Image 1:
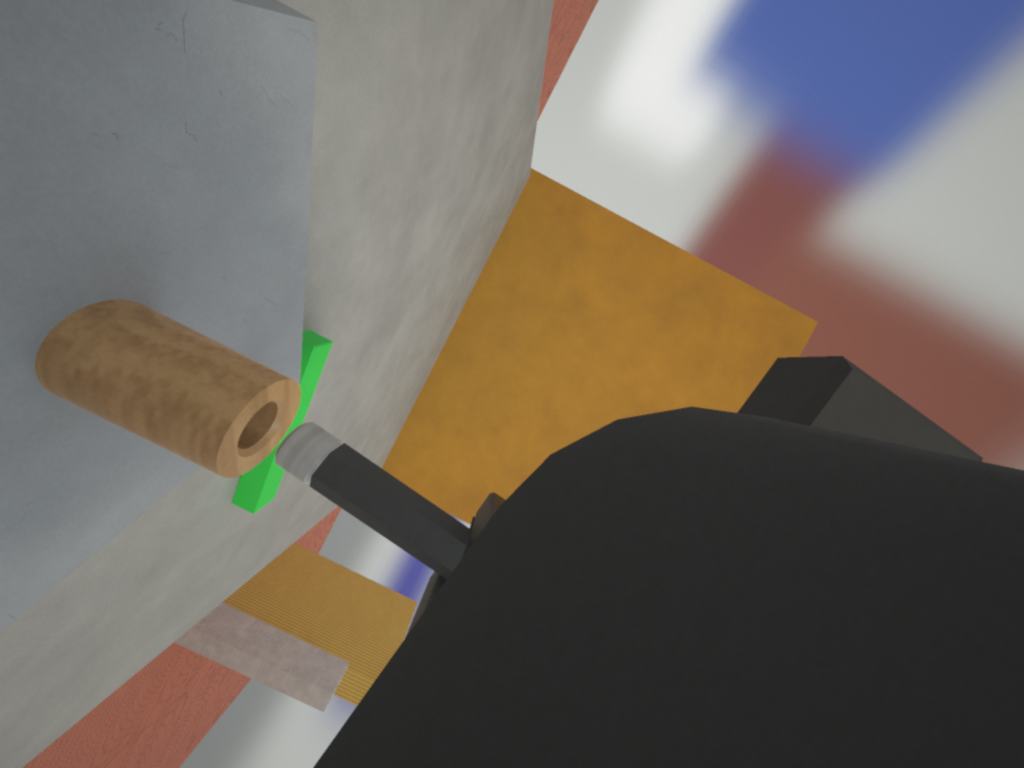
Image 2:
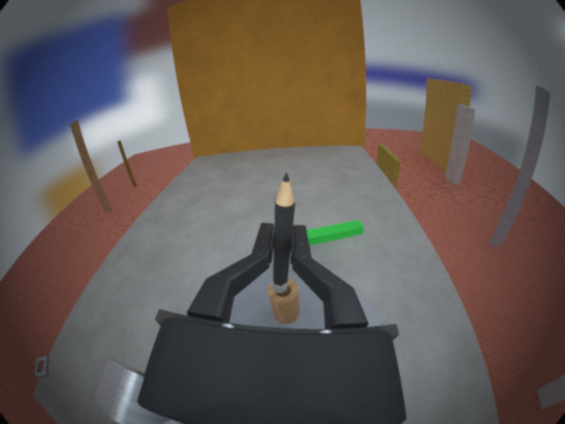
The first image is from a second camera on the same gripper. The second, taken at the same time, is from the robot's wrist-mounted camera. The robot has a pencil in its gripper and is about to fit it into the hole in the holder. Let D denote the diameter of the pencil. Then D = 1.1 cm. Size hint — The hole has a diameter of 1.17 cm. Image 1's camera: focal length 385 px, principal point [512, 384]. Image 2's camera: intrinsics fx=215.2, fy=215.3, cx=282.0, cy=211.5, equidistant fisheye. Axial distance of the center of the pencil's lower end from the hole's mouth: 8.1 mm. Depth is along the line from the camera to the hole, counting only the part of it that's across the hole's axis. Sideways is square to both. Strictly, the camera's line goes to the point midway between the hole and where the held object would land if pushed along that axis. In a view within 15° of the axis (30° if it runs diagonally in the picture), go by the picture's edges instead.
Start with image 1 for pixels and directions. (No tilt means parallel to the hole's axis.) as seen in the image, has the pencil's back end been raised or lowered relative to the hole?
it's been lowered.
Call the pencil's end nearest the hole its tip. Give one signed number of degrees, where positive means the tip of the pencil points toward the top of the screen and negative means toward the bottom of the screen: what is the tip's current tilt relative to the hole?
7
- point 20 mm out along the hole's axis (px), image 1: [345, 468]
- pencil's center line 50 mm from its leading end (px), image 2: [282, 236]
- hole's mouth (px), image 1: [263, 427]
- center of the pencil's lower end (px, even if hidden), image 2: [279, 287]
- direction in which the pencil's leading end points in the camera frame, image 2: [-0.04, 0.81, 0.58]
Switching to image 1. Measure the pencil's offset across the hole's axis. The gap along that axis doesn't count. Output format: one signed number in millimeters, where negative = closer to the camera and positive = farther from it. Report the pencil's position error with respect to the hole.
-3.6
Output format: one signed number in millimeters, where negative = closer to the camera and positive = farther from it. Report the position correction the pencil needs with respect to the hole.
3.6
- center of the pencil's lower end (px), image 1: [292, 440]
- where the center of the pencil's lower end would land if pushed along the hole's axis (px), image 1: [257, 423]
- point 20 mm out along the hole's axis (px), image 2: [280, 273]
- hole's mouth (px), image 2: [283, 289]
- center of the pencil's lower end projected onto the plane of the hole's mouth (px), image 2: [280, 293]
